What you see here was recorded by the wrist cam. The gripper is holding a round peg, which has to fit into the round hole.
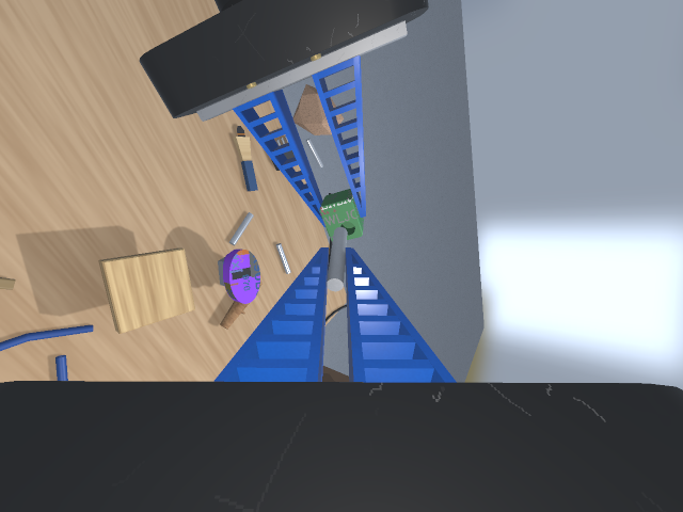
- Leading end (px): (340, 232)
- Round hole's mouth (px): (347, 228)
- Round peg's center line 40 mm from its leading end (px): (335, 278)
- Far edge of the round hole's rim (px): (346, 235)
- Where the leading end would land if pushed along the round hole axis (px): (344, 214)

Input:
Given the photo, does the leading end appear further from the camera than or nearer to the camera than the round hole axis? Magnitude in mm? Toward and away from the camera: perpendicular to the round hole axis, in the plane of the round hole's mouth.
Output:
Nearer, 9.1 mm

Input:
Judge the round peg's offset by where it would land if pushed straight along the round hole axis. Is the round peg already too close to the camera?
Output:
Yes

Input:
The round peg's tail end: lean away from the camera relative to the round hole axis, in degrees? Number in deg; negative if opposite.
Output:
2.7

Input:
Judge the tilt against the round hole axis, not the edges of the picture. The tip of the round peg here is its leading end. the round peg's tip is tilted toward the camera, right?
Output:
yes

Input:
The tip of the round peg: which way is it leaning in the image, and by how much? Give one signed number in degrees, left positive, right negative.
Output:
3.3°

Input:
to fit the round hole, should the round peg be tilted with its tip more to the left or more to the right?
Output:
right
